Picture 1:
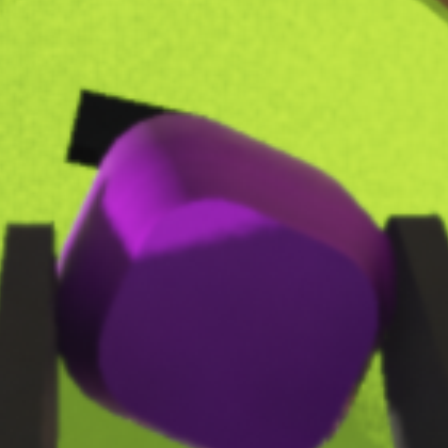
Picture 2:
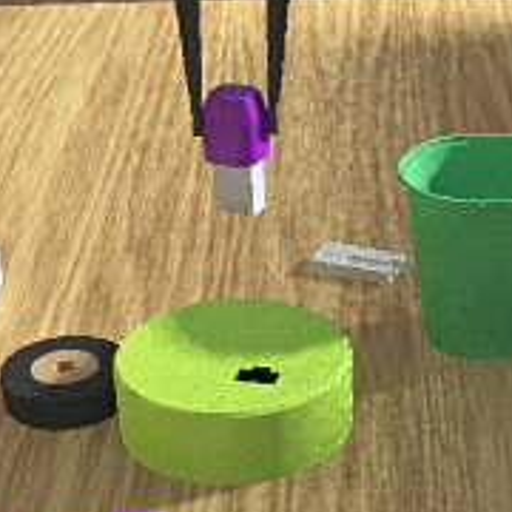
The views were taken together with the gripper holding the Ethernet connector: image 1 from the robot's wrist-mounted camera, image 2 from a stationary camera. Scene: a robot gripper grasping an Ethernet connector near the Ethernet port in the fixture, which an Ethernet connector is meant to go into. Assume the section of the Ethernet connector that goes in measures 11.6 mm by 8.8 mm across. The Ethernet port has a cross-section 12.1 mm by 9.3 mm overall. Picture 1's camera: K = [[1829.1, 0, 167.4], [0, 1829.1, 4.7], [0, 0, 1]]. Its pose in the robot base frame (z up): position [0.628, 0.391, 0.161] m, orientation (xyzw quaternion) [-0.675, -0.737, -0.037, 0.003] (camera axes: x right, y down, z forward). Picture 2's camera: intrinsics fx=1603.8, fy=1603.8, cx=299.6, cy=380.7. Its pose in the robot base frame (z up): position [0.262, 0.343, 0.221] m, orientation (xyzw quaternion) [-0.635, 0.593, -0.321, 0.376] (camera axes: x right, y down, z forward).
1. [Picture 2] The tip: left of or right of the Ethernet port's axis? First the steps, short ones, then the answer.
Tip at (240, 209), Ethernet port at (257, 376)
Gap along the axis ≈ 52.6 mm
Pushed straight in, it lands at (250, 380)
Its miss has a component of 6.3 px left
Scale that way ≈ 3.55 px/mm
Offset = 6.3 / 3.55 = 1.8 mm
Answer: Left

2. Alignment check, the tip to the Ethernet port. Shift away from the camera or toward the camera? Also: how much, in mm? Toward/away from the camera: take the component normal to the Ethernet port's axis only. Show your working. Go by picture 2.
Tip at (240, 209), Ethernet port at (257, 376)
Gap along the axis ≈ 52.6 mm
Pushed straight in, it lands at (250, 380)
Its miss has a component of 2.9 px toward the camera
Scale that way ≈ 1.8 px/mm
Offset = 2.9 / 1.8 = 1.6 mm
Answer: Away, 1.6 mm

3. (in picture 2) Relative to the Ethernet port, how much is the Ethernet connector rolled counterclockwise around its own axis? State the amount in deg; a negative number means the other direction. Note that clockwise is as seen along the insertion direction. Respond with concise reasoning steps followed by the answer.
Across its tip, its midline runs from (220, 206) to (259, 212)
Matched to the Ethernet port, that would run from (219, 208) to (261, 210)
So it's rolled about 12° clockwise
Answer: -12

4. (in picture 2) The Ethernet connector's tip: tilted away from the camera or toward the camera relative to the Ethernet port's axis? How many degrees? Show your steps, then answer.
If it were straight, the Ethernet connector would be seen about 66° from end-on
It's seen about 66° from end-on
Its rear end leans 66 - 66 = 0°
Answer: 0 degrees
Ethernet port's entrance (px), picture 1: (136, 139)
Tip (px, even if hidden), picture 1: (192, 213)
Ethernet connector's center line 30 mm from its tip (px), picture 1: (233, 321)
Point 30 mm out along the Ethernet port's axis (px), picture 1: (150, 187)
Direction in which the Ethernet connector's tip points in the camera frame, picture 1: [-0.05, -0.06, 1.00]
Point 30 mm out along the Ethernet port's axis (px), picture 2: (251, 282)
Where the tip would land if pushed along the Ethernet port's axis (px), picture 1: (153, 120)

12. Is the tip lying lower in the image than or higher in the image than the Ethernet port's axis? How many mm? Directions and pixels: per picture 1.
Higher, 1.7 mm

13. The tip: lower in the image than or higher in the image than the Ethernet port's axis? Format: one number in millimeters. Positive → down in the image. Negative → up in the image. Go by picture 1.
-1.7
